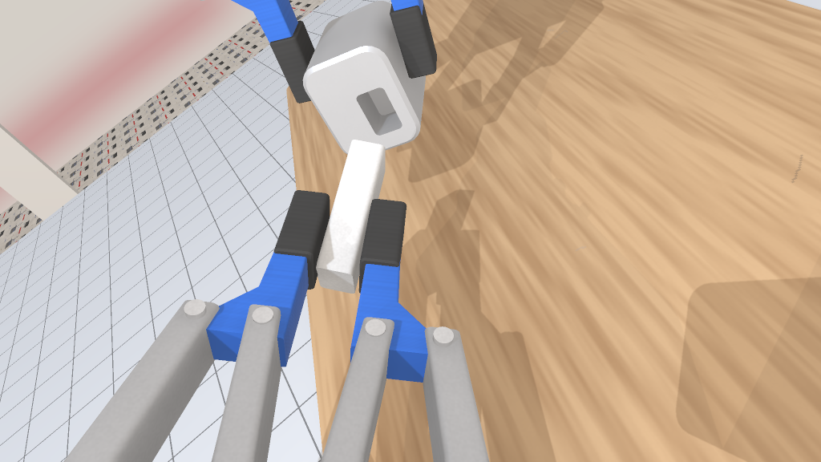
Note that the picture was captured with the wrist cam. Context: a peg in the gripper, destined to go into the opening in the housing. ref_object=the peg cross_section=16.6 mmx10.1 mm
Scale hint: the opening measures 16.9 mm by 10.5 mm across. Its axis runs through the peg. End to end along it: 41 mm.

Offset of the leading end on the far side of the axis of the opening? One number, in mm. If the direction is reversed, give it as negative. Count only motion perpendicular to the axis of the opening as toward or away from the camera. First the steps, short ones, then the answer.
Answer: Leading end at [368, 157], opening at [379, 112]
Gap along the axis ≈ 29.0 mm
Pushed straight in, it lands at [379, 108]
Its miss has a component of 3.8 px to the near side
Scale that way ≈ 2.55 px/mm
Offset = 3.8 / 2.55 = 1.5 mm
Final answer: -1.5
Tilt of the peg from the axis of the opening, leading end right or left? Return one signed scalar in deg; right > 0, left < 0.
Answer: 2
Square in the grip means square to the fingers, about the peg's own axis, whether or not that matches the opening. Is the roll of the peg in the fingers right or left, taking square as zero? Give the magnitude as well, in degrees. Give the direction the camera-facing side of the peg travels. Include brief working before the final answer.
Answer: Across its leading end, its midline runs from [352, 154] to [385, 160]
Square in the fingers, that would run from [352, 154] to [385, 160]
So it's rolled about 0°
Final answer: 0 deg
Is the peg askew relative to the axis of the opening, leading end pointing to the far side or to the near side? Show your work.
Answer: Leading end at [368, 157]
30 mm back along its center line: [345, 246]
If it were straight, that would be at [354, 222]
The difference has a component of 32.1 px to the far side
At about 2.65 px/mm, that's 32.1 / 2.65 = 12.1 mm
Its tail end leans asin(12.1 / 30) = 24° that way, so its leading end points to the near side
Final answer: near side
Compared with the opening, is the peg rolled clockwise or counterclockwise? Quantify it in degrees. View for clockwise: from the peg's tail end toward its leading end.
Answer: clockwise, 30 deg
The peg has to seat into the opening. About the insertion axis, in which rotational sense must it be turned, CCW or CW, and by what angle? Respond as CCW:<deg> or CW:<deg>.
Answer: CCW:30
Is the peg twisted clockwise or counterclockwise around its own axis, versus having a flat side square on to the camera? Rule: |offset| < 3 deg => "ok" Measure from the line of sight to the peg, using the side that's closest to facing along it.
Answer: counterclockwise
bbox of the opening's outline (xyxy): [354, 86, 403, 136]
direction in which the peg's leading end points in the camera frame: [0.19, -0.89, 0.41]
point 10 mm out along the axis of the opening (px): [376, 127]
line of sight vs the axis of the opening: 31 deg
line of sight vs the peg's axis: 60 deg
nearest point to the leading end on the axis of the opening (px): [369, 161]
